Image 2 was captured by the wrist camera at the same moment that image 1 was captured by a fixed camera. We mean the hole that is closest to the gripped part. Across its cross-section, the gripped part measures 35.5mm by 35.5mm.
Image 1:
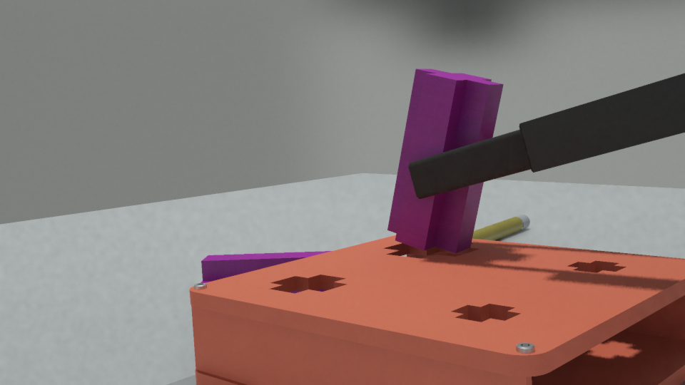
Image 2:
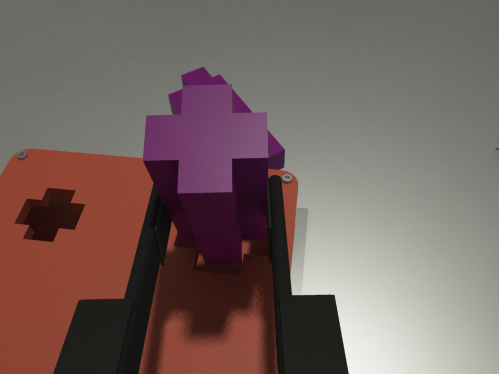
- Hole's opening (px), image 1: (430, 248)
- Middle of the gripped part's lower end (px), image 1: (428, 238)
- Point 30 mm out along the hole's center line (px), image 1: (428, 183)
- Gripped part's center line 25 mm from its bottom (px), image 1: (438, 186)
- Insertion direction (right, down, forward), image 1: [0.05, 0.99, 0.11]
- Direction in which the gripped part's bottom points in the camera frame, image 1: [-0.15, 0.96, 0.24]
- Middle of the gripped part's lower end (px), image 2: (224, 223)
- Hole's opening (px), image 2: (224, 231)
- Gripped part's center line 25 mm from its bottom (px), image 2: (219, 201)
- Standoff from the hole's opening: 4.4 mm
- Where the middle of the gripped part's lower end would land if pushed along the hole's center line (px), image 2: (224, 229)
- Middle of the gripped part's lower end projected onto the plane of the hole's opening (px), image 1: (428, 248)
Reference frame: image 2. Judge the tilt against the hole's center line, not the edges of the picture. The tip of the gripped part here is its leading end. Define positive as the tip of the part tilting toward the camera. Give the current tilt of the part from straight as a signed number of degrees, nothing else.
-14
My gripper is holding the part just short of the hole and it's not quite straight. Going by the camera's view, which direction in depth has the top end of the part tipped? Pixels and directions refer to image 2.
Toward the camera
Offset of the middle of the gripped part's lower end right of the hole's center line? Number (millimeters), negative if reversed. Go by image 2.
0.4
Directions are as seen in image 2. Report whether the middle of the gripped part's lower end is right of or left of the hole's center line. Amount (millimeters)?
0.4 mm right
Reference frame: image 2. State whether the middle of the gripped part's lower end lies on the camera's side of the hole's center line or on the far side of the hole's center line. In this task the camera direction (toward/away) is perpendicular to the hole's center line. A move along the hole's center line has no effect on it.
Far side
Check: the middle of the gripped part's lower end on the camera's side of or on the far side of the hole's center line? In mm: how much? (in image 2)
1.1 mm to the far side
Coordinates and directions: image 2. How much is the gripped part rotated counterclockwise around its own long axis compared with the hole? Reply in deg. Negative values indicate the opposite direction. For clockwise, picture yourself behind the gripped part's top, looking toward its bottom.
8
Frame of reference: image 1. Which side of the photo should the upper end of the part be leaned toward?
The left.
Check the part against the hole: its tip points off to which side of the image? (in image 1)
Left
